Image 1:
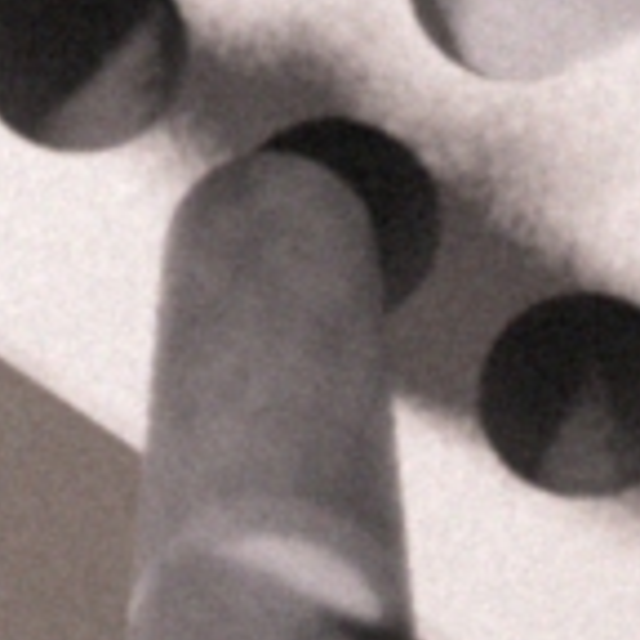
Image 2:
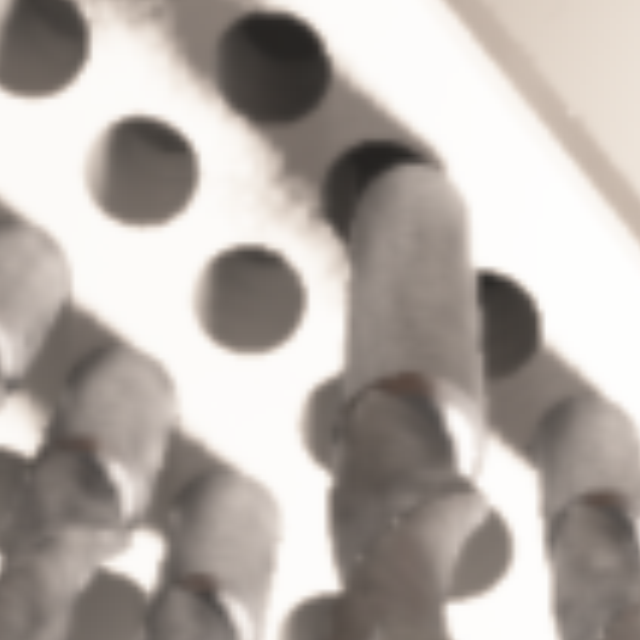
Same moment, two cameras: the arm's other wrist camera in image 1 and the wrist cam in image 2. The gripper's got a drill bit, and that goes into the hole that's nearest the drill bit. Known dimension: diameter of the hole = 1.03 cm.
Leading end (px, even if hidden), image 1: (269, 253)
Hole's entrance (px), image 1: (333, 223)
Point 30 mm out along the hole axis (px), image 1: (355, 445)
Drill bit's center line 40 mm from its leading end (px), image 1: (271, 556)
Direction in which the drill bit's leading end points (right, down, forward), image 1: [0.02, -0.15, 0.99]
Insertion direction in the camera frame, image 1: [0.00, -0.18, 0.98]
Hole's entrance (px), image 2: (379, 197)
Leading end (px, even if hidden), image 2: (413, 218)
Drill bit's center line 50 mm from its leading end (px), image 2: (409, 458)
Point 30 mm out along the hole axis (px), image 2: (369, 305)
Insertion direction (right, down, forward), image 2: [0.00, -0.18, 0.98]
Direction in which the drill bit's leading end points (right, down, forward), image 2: [-0.01, -0.21, 0.98]
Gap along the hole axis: 4.2 mm
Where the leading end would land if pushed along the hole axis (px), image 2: (414, 205)
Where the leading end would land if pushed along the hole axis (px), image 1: (268, 226)
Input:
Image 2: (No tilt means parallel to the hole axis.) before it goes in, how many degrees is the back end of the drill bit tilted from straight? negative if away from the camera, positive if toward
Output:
-2°
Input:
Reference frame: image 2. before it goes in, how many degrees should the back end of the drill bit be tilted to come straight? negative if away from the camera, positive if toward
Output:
+2°
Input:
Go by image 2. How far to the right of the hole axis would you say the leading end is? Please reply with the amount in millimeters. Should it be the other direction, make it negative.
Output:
+3.0
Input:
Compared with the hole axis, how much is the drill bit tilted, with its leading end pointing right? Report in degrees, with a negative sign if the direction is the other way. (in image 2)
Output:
0
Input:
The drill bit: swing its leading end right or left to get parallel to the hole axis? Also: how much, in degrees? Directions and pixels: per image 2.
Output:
0°
